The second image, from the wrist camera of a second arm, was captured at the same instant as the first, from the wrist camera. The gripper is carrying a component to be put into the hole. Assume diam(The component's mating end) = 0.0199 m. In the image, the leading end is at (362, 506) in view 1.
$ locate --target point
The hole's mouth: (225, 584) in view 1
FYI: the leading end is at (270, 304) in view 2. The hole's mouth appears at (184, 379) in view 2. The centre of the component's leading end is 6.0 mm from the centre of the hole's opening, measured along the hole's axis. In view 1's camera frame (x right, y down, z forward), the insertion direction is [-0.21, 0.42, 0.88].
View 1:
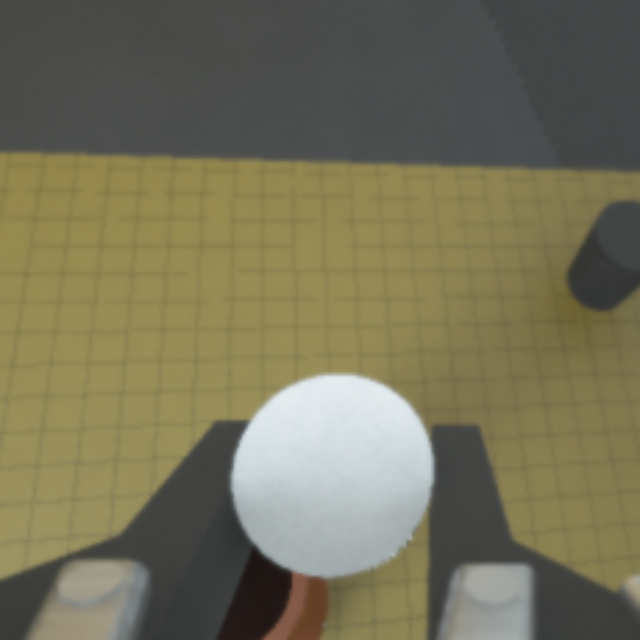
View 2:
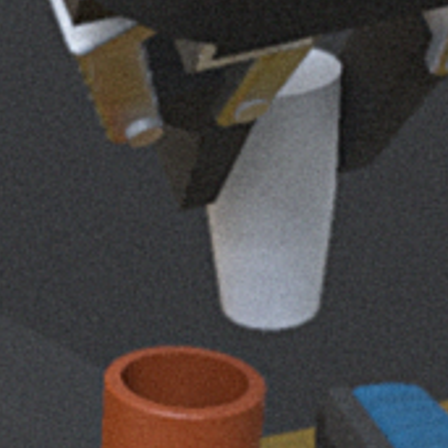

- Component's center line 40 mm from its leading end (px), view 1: (335, 473)
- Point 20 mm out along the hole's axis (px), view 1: (211, 572)
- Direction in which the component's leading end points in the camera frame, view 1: [-0.07, 0.35, 0.93]
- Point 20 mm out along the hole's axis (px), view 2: (192, 261)
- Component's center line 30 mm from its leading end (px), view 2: (269, 139)
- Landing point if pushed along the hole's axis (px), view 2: (266, 336)
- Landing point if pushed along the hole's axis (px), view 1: (360, 512)
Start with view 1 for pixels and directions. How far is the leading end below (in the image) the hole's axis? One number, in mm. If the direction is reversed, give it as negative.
-11.5
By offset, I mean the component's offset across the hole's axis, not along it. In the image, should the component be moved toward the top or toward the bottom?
Bottom
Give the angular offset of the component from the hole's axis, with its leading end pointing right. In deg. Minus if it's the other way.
8
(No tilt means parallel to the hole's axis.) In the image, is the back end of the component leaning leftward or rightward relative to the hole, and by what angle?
Leftward, 8°
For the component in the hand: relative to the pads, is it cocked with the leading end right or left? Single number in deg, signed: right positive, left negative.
0
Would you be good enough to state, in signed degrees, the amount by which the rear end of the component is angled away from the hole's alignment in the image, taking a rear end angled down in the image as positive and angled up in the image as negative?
+5°
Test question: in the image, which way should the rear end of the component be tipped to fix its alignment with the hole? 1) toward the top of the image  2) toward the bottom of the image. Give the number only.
1
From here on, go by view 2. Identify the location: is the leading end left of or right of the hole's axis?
Right
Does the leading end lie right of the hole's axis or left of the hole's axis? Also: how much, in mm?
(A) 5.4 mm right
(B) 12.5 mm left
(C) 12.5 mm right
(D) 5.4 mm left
C
